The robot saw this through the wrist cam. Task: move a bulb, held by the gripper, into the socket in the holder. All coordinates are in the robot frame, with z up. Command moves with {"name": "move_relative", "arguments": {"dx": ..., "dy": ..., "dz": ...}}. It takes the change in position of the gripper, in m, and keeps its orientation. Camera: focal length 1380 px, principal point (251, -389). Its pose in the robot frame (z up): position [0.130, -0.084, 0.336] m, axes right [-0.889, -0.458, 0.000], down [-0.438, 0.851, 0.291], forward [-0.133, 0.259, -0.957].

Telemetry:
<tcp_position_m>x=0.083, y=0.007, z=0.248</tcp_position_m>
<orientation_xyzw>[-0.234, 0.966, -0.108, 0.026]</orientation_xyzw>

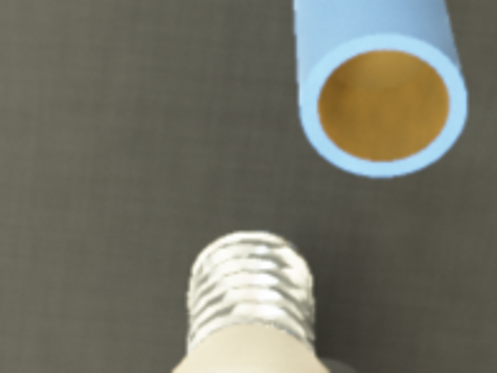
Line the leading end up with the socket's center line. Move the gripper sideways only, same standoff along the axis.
{"name": "move_relative", "arguments": {"dx": -0.006, "dy": -0.017, "dz": 0.000}}
